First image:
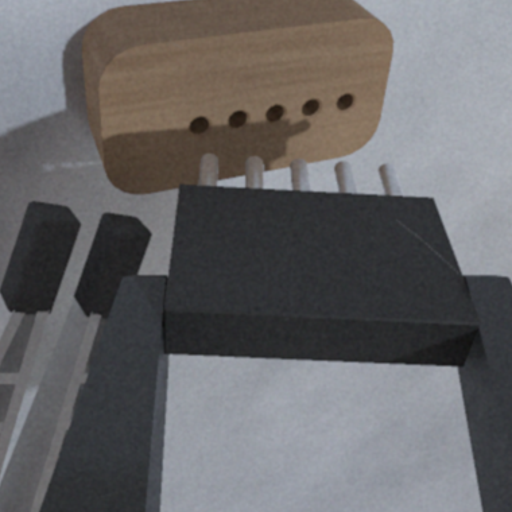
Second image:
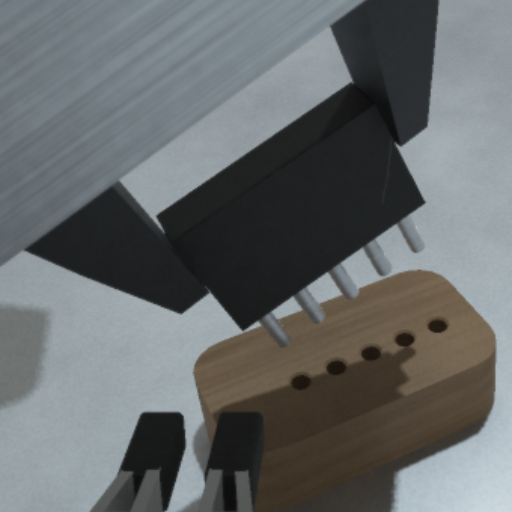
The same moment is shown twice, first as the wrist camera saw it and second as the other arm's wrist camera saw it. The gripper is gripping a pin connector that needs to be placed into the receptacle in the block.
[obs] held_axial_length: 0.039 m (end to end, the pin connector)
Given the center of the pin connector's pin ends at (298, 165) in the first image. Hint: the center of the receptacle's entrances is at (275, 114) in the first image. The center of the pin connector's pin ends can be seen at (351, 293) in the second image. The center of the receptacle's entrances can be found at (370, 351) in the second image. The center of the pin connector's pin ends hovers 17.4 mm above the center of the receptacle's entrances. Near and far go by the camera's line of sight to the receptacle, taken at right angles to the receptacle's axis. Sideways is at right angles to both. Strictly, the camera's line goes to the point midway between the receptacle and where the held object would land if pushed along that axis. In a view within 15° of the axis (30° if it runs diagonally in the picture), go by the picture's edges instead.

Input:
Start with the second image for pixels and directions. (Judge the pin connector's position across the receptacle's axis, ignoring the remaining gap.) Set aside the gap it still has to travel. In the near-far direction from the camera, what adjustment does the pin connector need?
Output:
Move it farther from the camera.

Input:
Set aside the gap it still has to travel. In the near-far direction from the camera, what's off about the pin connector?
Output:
It's too near the camera.

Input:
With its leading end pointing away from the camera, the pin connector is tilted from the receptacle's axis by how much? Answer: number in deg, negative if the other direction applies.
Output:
+9

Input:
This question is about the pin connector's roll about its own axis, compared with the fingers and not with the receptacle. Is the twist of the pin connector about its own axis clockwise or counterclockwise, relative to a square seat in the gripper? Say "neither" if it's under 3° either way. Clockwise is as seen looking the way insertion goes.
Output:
clockwise

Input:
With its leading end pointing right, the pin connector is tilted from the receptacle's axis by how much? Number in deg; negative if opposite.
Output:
+19

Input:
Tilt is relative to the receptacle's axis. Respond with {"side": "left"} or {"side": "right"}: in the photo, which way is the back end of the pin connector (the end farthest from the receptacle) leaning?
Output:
{"side": "left"}

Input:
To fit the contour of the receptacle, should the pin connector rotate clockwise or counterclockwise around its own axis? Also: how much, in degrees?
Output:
counterclockwise, 1°

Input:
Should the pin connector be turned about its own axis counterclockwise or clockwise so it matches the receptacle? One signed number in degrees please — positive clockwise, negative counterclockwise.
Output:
-1

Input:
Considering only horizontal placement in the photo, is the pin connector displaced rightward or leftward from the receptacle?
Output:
It's displaced leftward.
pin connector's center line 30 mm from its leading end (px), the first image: (313, 289)
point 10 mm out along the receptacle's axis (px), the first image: (296, 141)
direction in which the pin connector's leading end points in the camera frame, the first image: [0.00, -0.55, 0.84]
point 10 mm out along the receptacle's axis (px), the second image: (367, 316)
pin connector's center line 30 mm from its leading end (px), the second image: (286, 194)
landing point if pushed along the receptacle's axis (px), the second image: (357, 356)
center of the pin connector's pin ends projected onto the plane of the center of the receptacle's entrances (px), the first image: (261, 115)

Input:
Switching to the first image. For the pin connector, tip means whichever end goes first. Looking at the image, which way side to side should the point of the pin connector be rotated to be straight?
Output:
Left

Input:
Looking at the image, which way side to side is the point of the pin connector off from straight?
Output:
Right

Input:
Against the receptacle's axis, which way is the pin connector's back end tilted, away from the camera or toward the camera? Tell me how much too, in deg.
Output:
toward, 12°

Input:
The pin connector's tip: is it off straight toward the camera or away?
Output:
Away, by 12°.
